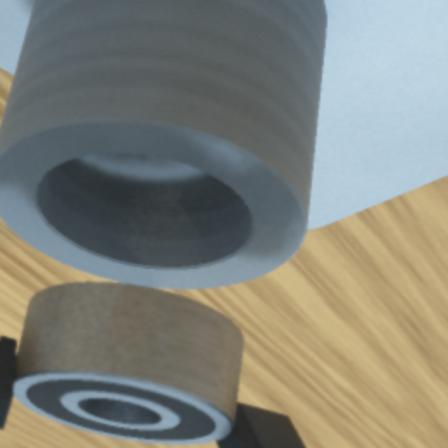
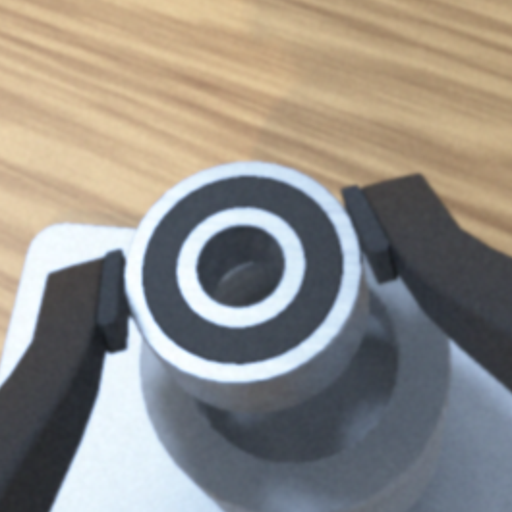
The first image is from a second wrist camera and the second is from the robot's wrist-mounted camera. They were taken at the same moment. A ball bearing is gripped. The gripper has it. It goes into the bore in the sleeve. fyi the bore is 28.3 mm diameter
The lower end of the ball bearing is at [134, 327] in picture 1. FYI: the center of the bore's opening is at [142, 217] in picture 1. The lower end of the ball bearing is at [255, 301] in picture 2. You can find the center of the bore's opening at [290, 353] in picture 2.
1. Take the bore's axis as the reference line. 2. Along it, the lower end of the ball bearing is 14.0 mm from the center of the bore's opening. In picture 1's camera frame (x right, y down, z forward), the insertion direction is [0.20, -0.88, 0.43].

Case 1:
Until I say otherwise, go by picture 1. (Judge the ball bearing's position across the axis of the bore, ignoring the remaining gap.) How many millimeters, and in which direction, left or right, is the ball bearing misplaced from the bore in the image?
2 mm, right
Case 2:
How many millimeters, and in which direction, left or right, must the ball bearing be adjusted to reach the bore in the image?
2 mm, left
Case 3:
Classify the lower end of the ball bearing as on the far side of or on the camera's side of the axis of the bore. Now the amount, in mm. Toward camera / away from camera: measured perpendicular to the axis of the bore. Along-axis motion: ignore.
4 mm to the far side
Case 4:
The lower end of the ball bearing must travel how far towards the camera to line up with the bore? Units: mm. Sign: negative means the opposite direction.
4
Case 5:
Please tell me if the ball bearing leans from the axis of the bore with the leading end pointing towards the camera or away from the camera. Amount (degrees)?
3° towards
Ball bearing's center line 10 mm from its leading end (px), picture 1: [121, 402]
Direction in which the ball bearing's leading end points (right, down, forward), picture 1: [0.19, -0.90, 0.38]
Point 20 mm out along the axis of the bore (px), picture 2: [273, 305]
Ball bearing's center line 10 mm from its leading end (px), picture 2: [241, 269]
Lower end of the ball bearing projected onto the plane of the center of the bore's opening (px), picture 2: [268, 335]
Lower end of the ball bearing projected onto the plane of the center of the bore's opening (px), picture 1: [151, 232]
